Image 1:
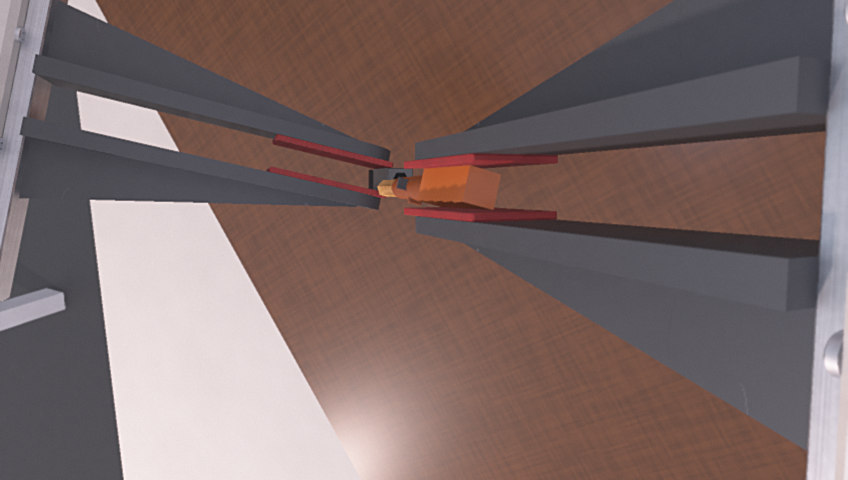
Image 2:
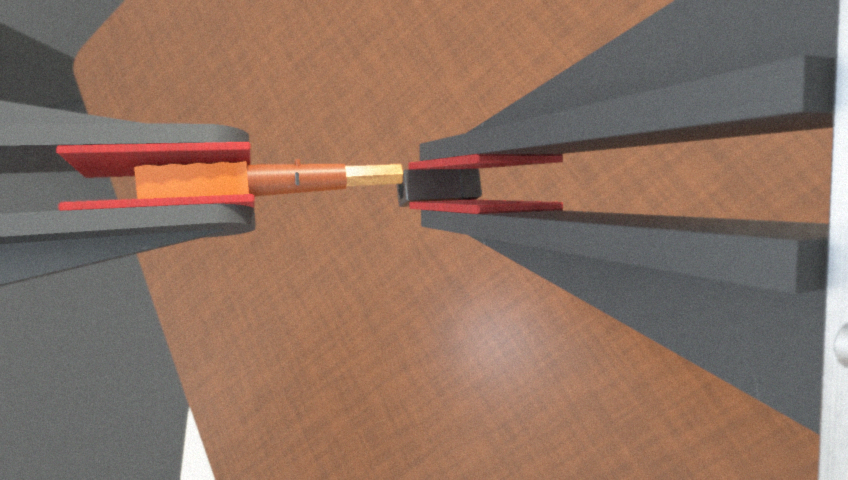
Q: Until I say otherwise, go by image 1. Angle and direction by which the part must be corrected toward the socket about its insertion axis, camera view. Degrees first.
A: 14° counterclockwise
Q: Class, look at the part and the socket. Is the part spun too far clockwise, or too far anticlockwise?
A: clockwise
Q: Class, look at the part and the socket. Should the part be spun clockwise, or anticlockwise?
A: anticlockwise
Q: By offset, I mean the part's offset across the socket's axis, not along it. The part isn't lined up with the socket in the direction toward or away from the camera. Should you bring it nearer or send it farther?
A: Farther
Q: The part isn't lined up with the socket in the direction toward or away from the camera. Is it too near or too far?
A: Too near
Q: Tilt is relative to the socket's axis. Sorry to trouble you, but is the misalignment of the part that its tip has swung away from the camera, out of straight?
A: No
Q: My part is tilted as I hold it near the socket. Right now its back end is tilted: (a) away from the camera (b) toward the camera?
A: a
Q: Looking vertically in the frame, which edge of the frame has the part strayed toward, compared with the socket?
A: The bottom edge
